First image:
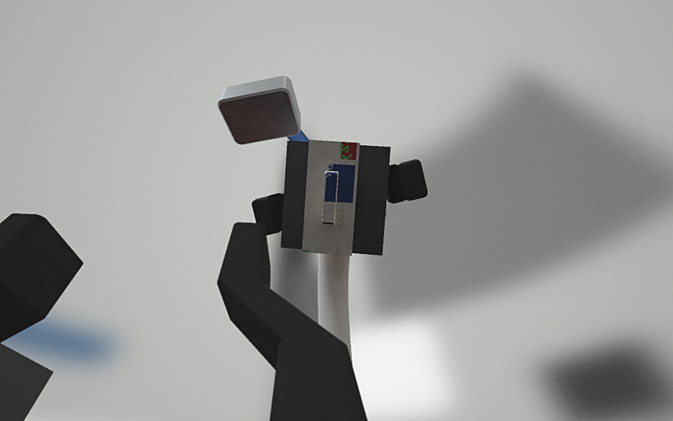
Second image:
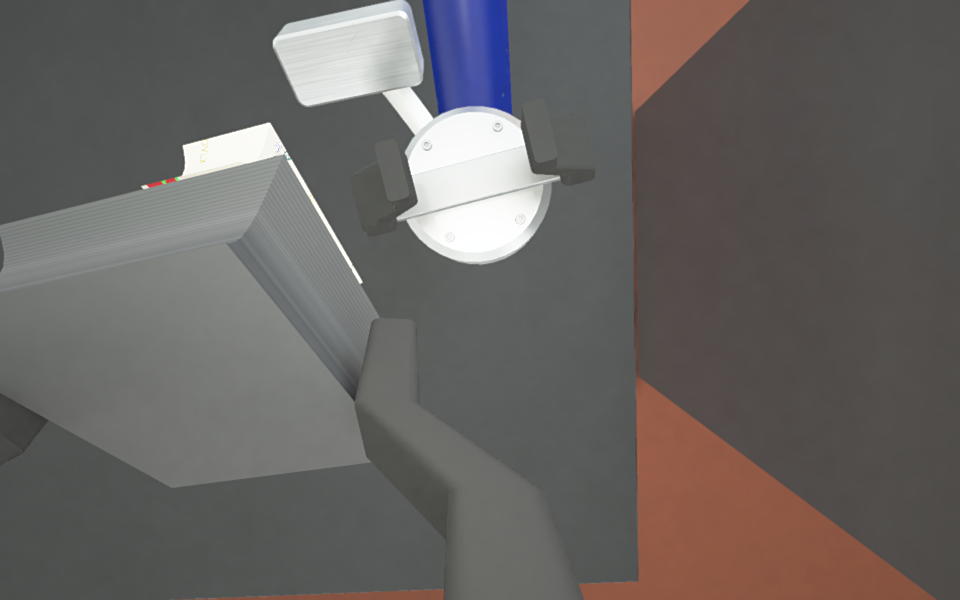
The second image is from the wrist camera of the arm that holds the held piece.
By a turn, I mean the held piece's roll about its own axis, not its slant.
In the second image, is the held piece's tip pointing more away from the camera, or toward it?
Away

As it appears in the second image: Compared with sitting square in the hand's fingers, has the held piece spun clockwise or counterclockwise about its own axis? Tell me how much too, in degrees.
18 degrees counterclockwise
